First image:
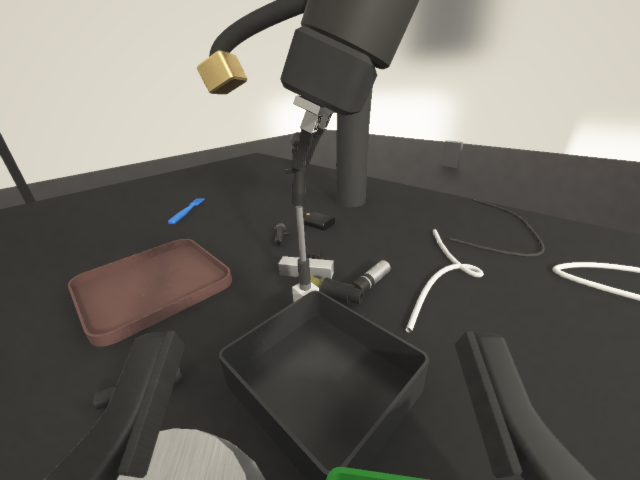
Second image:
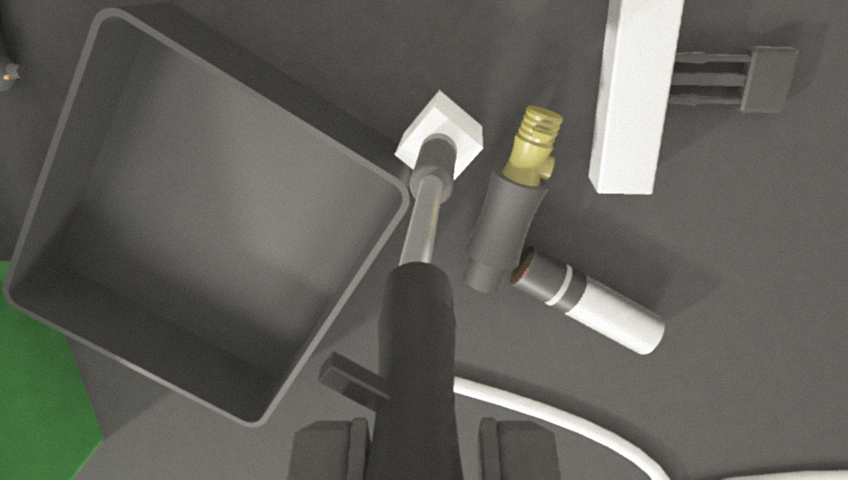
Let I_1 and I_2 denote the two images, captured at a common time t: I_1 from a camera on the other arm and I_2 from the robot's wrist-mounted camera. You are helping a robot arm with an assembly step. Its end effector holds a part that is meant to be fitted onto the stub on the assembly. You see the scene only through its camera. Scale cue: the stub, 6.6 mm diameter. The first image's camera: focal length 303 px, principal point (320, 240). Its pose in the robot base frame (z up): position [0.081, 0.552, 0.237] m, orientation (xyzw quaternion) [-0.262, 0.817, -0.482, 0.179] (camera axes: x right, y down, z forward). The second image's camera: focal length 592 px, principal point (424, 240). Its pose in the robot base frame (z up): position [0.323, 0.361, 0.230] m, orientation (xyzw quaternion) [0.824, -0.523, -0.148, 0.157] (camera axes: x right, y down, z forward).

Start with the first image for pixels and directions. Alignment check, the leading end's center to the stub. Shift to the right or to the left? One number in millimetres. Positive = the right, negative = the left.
0.3
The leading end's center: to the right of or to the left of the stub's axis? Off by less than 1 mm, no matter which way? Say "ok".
ok
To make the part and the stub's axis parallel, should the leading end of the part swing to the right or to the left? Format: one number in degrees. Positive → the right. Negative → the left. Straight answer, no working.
5
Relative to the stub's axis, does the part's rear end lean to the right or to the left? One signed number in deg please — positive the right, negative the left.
5
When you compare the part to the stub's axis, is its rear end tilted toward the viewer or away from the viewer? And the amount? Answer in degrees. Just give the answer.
Away, 3°
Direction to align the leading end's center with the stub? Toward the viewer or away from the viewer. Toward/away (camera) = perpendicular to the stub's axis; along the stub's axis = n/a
Toward
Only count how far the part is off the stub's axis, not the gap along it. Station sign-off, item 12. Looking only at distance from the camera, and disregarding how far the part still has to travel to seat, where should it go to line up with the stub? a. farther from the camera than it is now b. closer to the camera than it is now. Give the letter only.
b
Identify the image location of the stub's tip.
(299, 206)
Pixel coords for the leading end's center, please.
(298, 203)
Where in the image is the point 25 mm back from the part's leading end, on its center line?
(299, 177)
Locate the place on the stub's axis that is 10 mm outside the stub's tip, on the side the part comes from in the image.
(298, 197)
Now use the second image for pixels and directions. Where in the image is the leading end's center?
(417, 290)
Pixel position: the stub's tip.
(410, 286)
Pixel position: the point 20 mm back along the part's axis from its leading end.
(416, 358)
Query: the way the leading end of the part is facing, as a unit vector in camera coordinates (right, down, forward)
[0.00, -0.48, 0.88]
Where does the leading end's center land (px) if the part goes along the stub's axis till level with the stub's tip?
(419, 283)
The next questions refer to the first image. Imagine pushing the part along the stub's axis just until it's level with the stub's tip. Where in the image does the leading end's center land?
(298, 206)
